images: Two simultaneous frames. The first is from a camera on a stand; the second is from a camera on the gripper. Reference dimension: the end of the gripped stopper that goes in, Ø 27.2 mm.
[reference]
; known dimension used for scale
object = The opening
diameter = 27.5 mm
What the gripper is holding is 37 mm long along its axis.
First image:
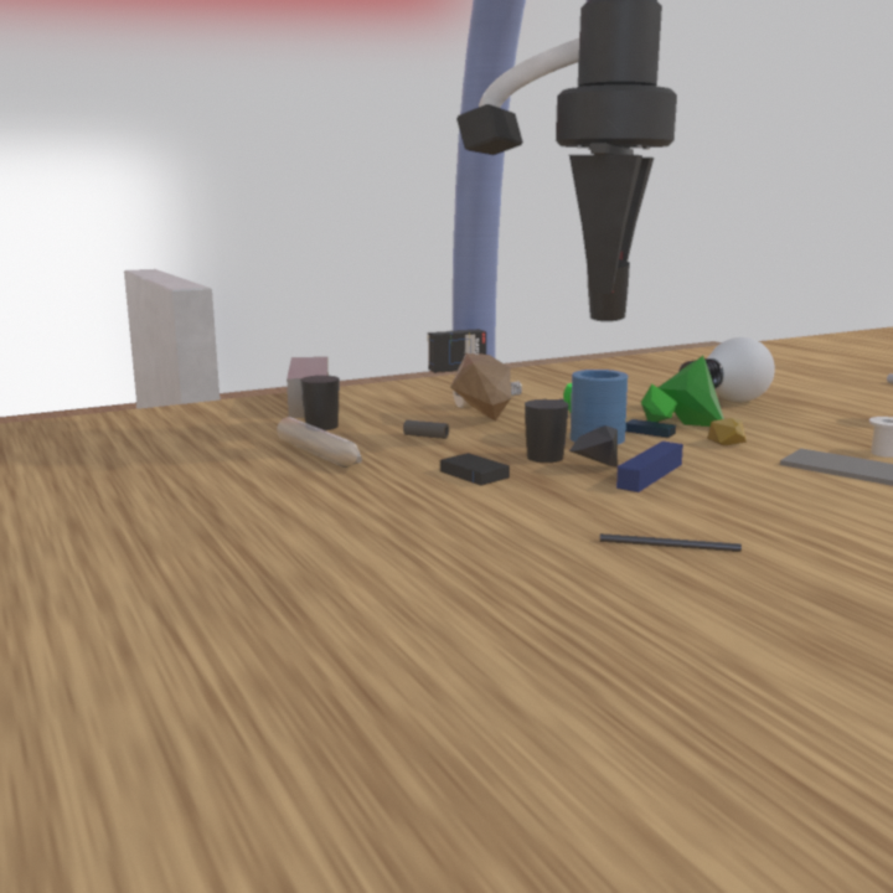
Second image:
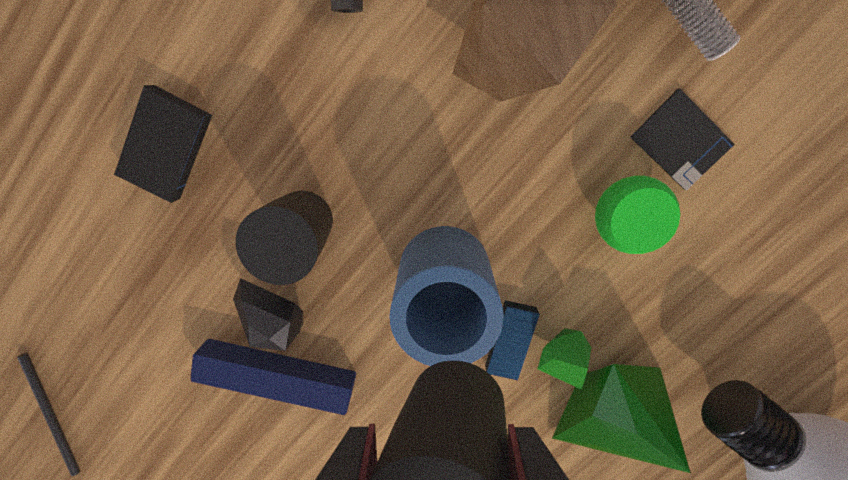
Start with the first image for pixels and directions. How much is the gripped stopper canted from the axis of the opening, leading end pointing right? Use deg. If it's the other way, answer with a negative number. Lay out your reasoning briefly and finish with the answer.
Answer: Leading end at (607, 316)
10 mm back along its center line: (607, 302)
If it were straight, that would be at (608, 302)
The difference has a component of 0.4 px left
At about 1.48 px/mm, that's 0.4 / 1.48 = 0.3 mm
Its tail end leans asin(0.3 / 10) = 2° that way, so its leading end points right
So: 2

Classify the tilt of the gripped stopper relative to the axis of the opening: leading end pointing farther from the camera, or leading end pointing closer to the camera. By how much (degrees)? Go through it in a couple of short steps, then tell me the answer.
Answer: If it were straight, the gripped stopper would be seen about 82° from end-on
It's seen about 74° from end-on
Its tail end leans 82 - 74 = 8° closer to the camera, so its leading end points farther from the camera
So: farther, 8 deg

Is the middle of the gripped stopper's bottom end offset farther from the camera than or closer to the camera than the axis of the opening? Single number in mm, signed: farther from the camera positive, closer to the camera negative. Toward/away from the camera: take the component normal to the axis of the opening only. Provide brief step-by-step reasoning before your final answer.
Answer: The first image: leading end at (607, 316), opening at (599, 374)
The second image: leading end at (457, 401), opening at (446, 319)
Let g be the gap along the axis, d the offset away from the first image's camera, and s the offset to the right in the first image
s ≈ 3.7 mm
In the first image it looks 39.6 mm out along the axis: 0.98 g + 0.19 d = 39.6
In the second image it looks 2.2 mm across the axis (right is positive): 0.99 d + 0.16 s = 2.2
Solving: g = 40.1 mm, d = 1.6 mm
So: 1.6
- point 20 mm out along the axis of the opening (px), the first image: (601, 346)
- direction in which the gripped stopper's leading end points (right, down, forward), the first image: [0.06, 0.91, 0.41]
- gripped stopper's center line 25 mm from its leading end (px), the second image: (443, 472)
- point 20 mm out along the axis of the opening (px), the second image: (447, 350)
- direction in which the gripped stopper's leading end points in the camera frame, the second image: [0.19, -0.30, 0.94]
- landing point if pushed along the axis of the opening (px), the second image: (453, 328)
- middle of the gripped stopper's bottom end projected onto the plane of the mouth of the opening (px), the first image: (605, 374)

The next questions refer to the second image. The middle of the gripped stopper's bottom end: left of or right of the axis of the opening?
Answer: right

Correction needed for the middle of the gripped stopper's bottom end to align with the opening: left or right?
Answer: left
